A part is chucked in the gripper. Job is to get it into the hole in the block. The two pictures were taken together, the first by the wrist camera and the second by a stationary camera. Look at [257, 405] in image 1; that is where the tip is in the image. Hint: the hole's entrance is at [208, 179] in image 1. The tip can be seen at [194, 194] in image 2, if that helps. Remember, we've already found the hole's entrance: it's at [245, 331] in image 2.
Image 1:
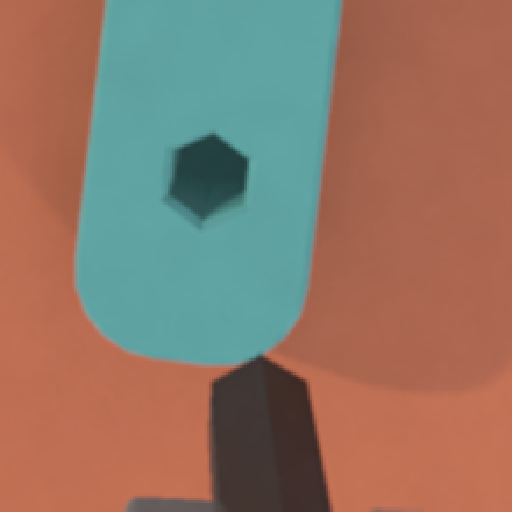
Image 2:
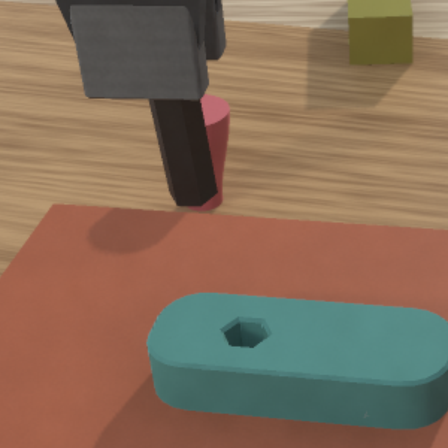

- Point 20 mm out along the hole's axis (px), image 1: [189, 252]
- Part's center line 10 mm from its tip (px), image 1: [266, 475]
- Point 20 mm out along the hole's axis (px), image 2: [236, 253]
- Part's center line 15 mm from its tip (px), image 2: [180, 128]
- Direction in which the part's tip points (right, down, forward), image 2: [0.06, 0.73, 0.69]
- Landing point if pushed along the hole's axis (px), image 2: [215, 354]
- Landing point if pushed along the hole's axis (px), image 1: [276, 227]
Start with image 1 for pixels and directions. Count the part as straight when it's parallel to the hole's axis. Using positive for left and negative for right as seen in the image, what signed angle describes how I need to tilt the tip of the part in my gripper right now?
-7°
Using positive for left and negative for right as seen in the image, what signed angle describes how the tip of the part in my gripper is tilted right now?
7°
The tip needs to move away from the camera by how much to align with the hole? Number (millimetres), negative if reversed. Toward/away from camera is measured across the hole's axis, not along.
-4
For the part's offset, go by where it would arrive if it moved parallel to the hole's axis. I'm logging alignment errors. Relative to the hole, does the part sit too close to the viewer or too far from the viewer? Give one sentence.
It sits too far from the viewer.
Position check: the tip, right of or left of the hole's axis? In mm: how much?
Right, 8 mm
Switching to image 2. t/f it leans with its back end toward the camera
true
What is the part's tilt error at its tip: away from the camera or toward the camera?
The tip is off by 6° away from the camera.
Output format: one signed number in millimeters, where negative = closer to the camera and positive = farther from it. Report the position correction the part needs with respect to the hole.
6
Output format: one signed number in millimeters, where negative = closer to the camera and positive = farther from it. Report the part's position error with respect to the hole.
-6
